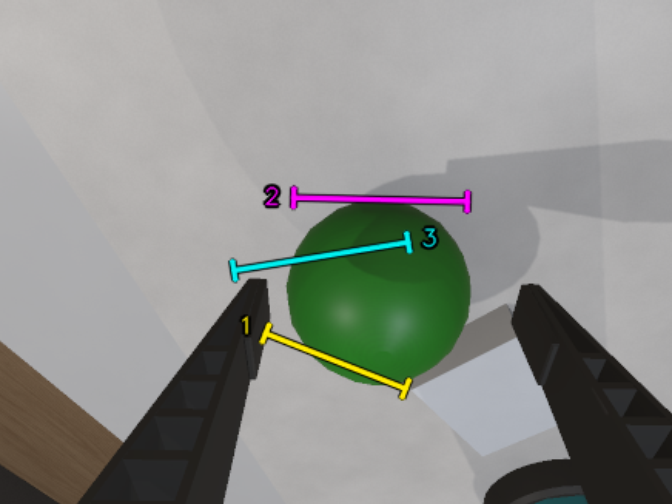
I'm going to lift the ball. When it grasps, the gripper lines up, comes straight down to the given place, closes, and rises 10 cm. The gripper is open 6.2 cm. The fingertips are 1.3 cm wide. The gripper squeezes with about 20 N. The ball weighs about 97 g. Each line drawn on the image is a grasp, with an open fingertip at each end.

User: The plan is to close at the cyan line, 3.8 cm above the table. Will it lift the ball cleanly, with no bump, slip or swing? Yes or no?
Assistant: No
